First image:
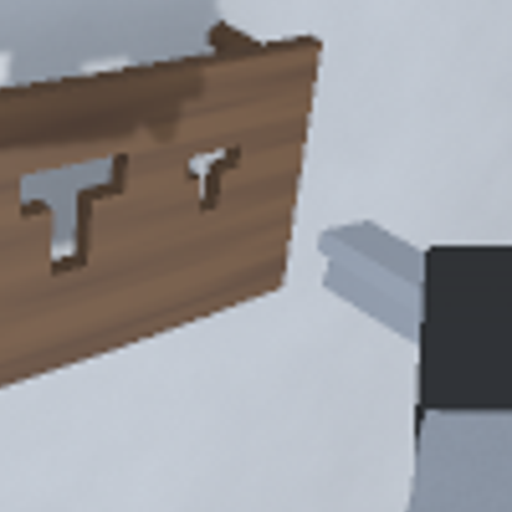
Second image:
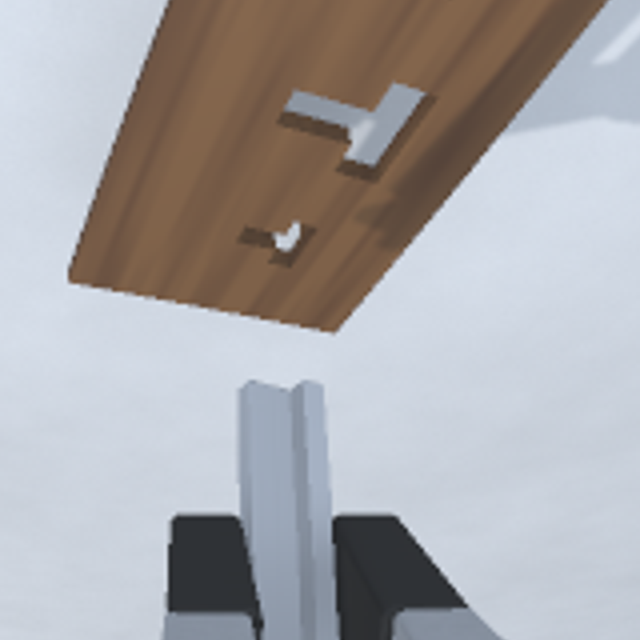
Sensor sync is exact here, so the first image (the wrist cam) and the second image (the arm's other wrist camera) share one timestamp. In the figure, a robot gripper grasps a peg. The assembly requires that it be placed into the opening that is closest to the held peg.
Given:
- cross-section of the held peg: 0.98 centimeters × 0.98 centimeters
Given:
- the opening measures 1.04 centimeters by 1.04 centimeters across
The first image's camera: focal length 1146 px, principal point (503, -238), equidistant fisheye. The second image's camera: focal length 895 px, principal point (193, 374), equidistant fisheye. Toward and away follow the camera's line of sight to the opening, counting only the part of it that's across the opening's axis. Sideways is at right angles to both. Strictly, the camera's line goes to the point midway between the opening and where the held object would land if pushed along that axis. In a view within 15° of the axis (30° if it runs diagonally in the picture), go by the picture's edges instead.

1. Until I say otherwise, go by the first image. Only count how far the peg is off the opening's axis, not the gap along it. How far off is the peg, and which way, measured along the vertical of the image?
1.2 mm toward the top

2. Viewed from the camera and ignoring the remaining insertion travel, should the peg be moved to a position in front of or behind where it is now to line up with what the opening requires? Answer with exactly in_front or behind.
in_front

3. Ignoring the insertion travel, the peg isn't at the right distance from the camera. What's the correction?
Bring it closer to the camera.

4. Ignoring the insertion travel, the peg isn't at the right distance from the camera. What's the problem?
It's too far from the camera.

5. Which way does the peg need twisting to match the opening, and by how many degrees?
Counterclockwise, 8°

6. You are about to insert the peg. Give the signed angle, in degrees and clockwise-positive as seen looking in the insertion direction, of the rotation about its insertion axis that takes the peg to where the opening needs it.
-8°
